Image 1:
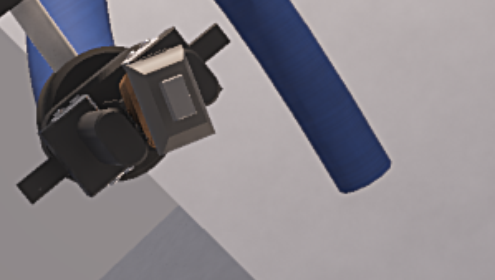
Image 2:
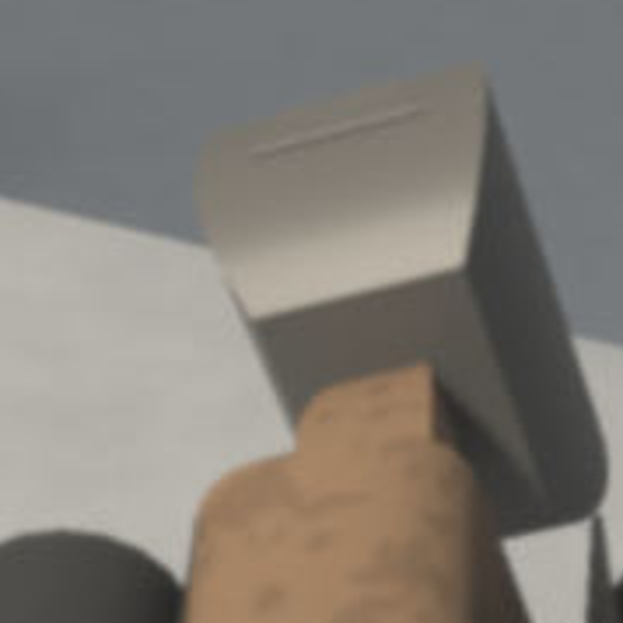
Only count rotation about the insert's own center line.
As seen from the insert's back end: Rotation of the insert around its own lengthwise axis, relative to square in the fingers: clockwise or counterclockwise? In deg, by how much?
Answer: 18° counterclockwise
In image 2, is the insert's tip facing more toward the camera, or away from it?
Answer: Away
